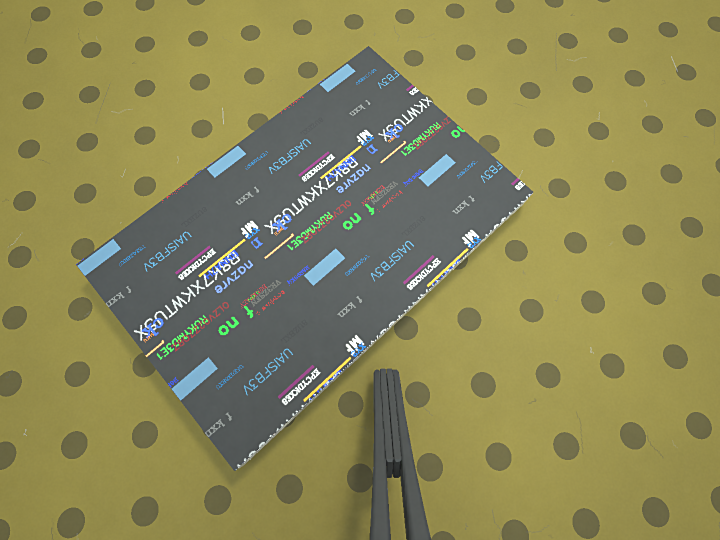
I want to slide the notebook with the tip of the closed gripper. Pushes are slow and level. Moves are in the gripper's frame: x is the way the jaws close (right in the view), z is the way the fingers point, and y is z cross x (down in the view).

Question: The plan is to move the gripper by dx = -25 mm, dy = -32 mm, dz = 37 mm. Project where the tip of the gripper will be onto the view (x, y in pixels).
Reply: (316, 247)

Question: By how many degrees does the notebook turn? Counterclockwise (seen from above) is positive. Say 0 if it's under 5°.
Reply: 0

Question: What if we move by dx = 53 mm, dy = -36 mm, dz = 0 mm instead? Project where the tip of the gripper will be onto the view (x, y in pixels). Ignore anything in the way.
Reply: (560, 293)

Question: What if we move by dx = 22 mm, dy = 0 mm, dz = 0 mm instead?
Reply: (448, 376)

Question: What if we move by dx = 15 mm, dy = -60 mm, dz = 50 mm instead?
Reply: (421, 163)

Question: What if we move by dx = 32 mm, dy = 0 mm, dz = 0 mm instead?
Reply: (476, 375)
